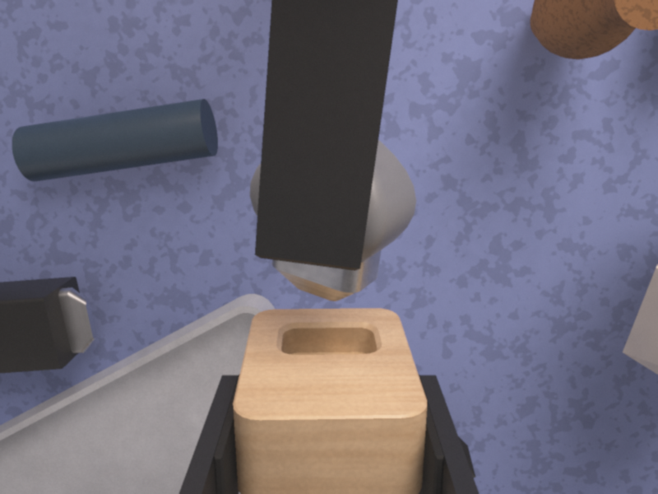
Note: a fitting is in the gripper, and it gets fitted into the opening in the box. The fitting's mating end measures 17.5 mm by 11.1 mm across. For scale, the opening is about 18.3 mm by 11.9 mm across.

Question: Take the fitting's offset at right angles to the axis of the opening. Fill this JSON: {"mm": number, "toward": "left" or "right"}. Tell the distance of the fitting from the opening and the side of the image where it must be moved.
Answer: {"mm": 1, "toward": "right"}
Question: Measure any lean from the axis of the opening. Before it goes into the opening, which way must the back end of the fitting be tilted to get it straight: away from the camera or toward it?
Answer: The back end must be tilted 3.4° away from the camera.
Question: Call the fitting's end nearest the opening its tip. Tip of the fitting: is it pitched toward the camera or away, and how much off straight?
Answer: Away, 3.4°
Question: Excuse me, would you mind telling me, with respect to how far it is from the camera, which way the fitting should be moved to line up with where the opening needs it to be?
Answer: Farther from the camera
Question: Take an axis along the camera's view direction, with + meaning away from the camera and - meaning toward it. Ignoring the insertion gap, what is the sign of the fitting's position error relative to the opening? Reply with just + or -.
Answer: -
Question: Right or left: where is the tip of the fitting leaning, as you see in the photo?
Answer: left
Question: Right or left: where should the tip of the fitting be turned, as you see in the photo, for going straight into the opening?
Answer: right
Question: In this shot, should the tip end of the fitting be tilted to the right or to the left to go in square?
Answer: It should be tilted to the right.
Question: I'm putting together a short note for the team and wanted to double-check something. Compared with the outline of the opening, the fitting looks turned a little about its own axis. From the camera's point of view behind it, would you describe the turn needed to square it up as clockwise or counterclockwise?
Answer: Counterclockwise
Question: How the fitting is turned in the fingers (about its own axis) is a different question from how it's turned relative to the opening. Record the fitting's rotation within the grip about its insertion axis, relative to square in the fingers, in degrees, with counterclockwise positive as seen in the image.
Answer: -25.1°
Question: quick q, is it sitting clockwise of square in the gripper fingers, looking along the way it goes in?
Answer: yes
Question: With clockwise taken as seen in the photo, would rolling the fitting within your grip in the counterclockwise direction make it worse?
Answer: No
